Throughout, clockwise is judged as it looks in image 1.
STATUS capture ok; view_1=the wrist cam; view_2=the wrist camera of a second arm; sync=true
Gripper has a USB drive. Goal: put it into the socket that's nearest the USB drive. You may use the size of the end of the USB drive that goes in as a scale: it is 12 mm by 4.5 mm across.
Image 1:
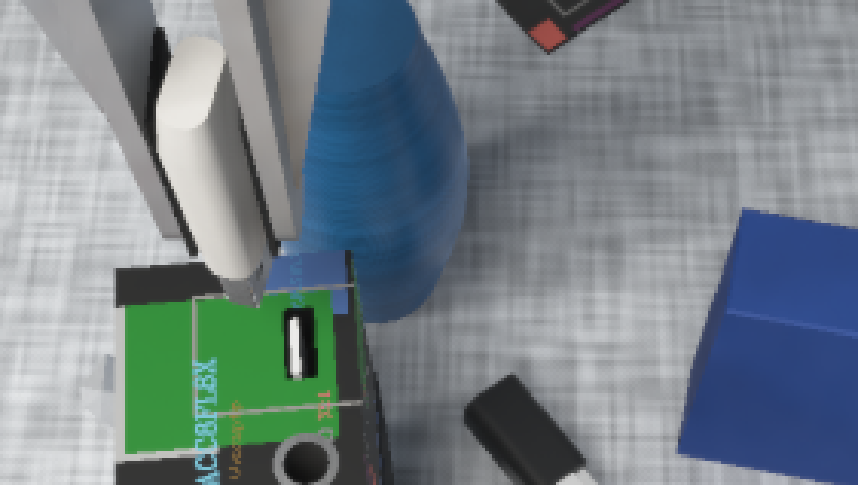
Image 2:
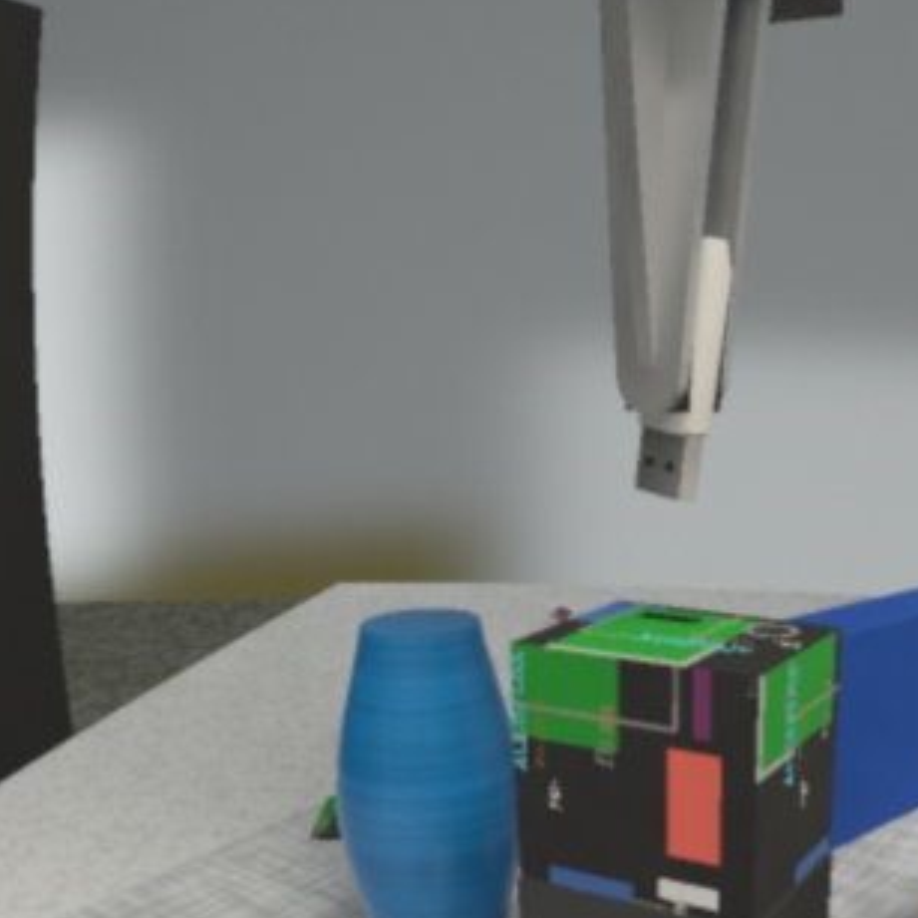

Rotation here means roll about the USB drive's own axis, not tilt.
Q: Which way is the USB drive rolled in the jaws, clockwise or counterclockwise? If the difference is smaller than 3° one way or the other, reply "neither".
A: clockwise
